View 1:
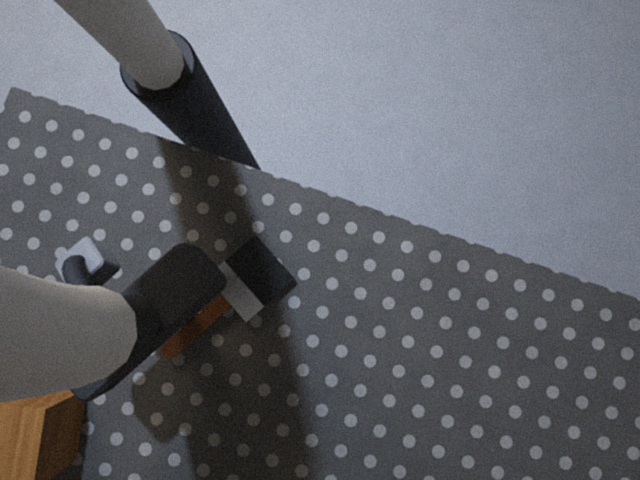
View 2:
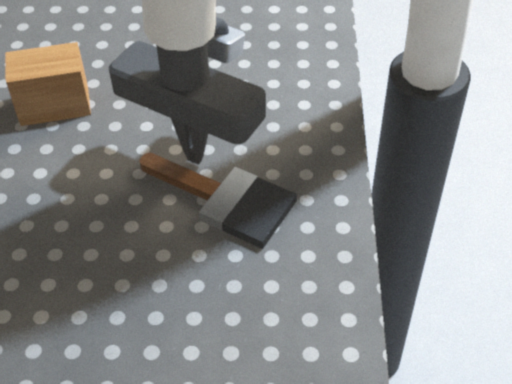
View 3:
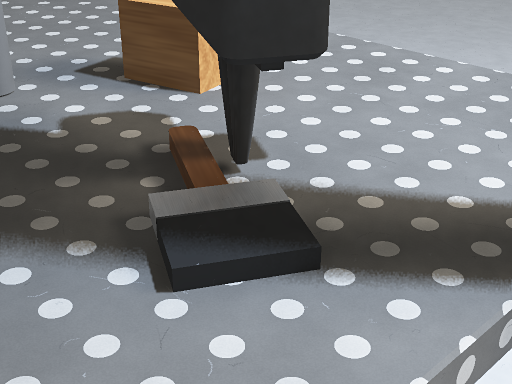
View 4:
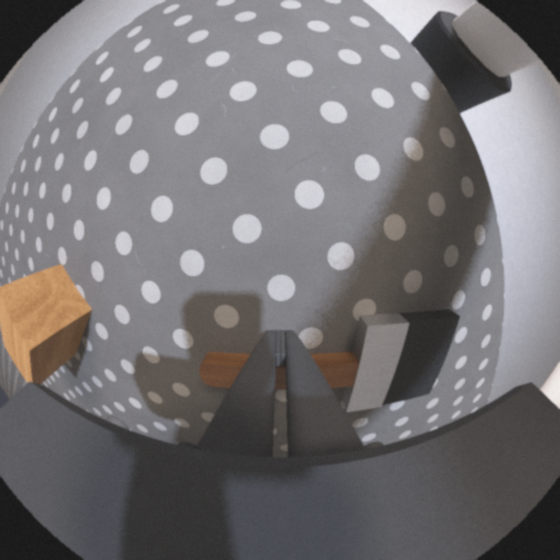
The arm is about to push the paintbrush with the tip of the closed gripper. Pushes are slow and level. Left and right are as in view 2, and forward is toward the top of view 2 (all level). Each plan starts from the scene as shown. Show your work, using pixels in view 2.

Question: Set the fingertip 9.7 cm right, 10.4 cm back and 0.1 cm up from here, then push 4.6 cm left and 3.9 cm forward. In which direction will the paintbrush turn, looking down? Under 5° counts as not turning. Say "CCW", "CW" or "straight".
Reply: Center of mass: (226, 197)
Path: (292, 241) to (244, 209)
The line of the push goes through the center of mass.
That leaves almost no lever to turn it.
Answer: straight

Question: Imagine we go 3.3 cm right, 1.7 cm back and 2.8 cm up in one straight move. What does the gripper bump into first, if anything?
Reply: Path of the gripper's tip: (194, 161) to (224, 154)
Height above the table: 0.5 cm to 3.3 cm
Nothing is in the way.
Answer: Nothing

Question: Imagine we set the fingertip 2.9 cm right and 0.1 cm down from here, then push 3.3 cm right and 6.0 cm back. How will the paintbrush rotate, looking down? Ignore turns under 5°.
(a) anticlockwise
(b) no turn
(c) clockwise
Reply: Center of mass: (226, 197)
Path: (222, 161) to (254, 206)
Looking along the push, its line passes 1.9 cm left of the center of mass.
Pushing on the left turns it clockwise.
Answer: c

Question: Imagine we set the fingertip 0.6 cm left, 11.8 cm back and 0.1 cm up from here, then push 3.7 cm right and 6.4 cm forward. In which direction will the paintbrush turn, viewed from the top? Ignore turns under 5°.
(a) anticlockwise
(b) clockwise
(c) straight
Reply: Center of mass: (226, 197)
Path: (182, 253) to (224, 200)
The line of the push goes through the center of mass.
That leaves almost no lever to turn it.
Answer: c

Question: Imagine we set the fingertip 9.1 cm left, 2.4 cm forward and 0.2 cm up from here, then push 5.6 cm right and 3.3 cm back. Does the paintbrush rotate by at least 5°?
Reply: Center of mass: (226, 197)
Path: (108, 143) to (159, 166)
The line of the push goes through the center of mass.
That leaves almost no lever to turn it.
Answer: No

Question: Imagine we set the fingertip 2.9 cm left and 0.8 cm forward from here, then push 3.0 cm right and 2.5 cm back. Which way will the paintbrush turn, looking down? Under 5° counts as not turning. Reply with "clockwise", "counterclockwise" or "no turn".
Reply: Center of mass: (226, 197)
Path: (167, 155) to (194, 173)
Looking along the push, its line passes 0.4 cm left of the center of mass.
That leaves almost no lever to turn it.
Answer: no turn
